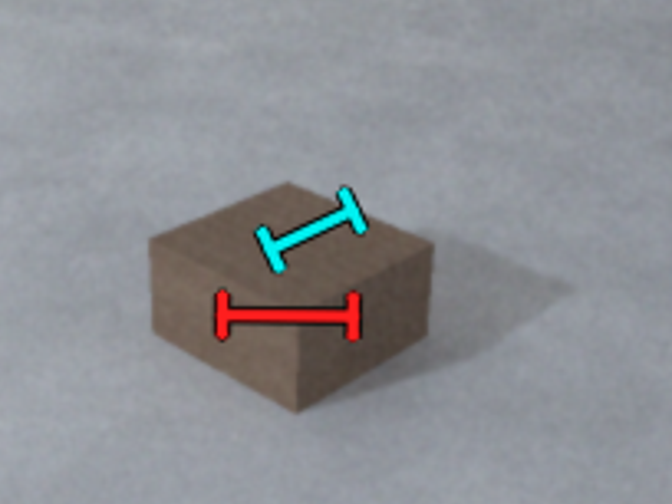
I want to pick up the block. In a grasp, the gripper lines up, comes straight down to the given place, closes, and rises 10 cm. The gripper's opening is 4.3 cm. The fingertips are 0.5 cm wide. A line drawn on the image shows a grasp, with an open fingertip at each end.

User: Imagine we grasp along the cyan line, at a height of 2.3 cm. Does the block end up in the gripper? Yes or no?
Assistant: No
